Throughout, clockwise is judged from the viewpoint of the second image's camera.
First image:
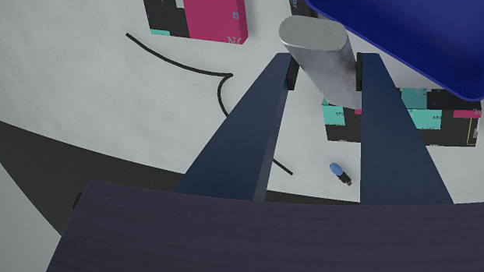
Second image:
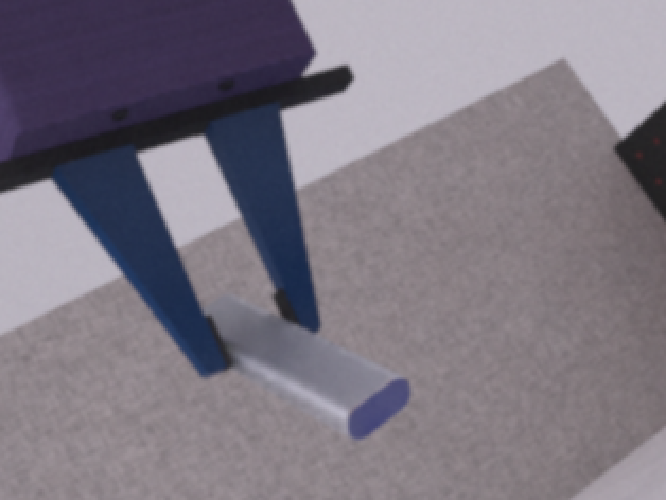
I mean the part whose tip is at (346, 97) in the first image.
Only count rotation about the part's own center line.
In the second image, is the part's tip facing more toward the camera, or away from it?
toward
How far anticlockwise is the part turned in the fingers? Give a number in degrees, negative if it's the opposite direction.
12
